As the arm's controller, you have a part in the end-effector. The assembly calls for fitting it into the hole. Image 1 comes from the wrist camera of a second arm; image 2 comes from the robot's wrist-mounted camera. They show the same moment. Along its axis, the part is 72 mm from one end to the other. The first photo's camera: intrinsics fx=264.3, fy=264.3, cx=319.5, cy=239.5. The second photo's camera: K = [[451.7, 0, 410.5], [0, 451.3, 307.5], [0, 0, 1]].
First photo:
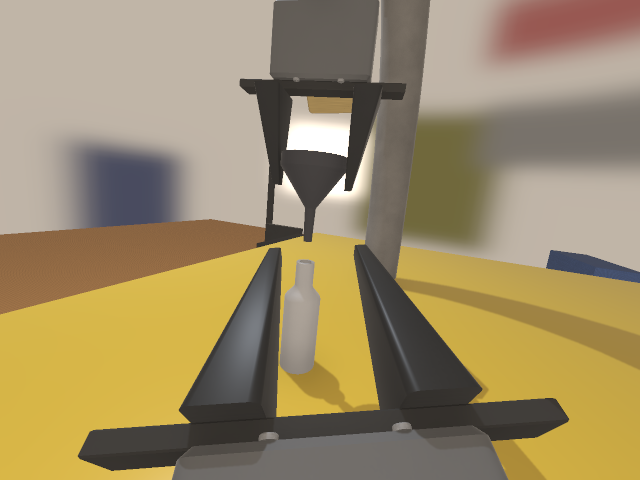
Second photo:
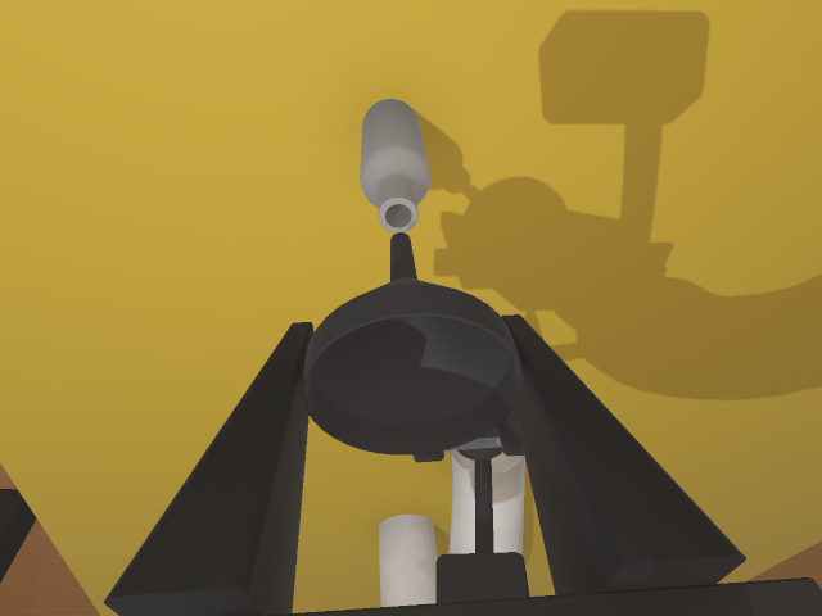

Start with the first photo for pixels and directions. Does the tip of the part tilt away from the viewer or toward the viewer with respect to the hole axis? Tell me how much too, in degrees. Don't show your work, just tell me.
0 degrees
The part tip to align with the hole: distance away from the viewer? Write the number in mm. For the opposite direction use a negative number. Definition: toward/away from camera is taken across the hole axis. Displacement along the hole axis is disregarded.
0.0
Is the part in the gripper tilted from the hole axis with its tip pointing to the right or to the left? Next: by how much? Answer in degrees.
0 degrees
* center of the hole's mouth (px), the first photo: [305, 261]
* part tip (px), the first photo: [307, 241]
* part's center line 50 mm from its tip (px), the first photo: [312, 182]
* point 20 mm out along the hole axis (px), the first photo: [307, 239]
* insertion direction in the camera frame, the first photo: [-0.09, 0.98, 0.18]
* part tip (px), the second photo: [400, 240]
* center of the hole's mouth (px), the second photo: [398, 216]
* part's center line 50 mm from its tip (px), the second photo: [408, 334]
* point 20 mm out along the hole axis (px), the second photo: [400, 243]
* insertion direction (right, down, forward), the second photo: [-0.06, -0.65, 0.76]
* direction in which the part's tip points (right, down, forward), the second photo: [-0.06, -0.65, 0.76]
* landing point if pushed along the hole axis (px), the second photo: [398, 216]
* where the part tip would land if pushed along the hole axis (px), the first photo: [305, 261]
